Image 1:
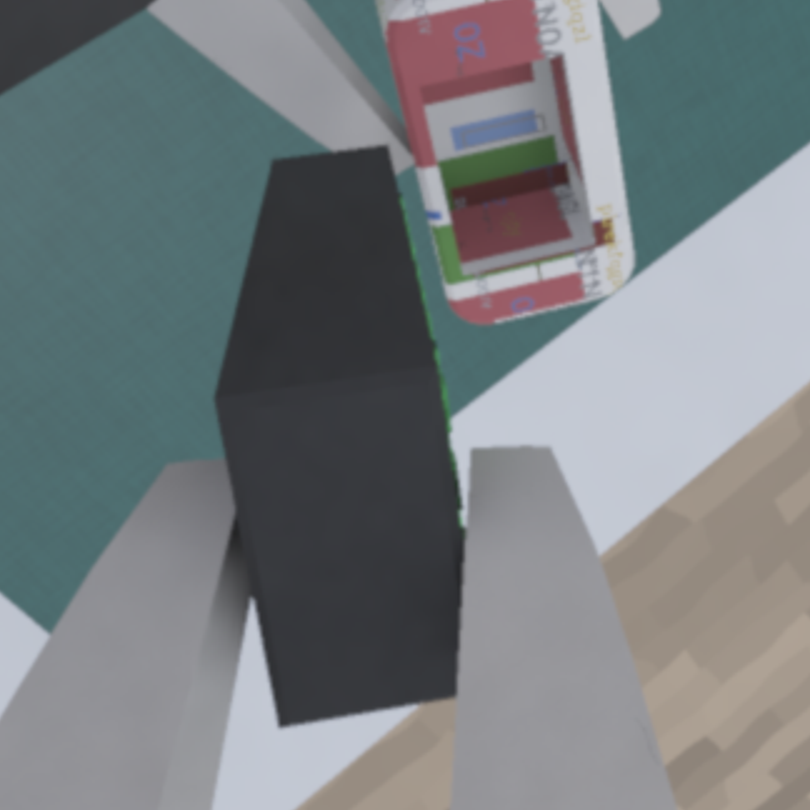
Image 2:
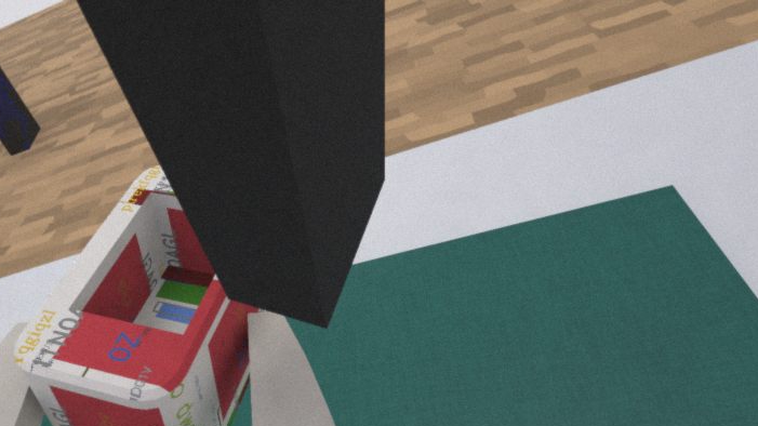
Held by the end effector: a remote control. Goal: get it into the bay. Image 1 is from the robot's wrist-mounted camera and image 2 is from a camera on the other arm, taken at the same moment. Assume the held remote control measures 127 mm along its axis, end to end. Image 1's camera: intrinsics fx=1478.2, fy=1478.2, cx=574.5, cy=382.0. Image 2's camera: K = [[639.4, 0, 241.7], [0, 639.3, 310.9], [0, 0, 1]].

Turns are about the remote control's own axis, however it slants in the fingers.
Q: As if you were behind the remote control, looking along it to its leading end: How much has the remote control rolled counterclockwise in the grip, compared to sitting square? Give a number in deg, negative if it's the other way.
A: 3.6

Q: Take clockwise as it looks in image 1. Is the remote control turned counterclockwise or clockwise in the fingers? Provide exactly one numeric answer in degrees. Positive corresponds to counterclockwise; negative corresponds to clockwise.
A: 3.6

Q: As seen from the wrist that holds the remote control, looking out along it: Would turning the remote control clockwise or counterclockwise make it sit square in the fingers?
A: Clockwise

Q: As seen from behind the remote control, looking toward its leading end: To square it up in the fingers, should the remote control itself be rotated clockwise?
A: Yes
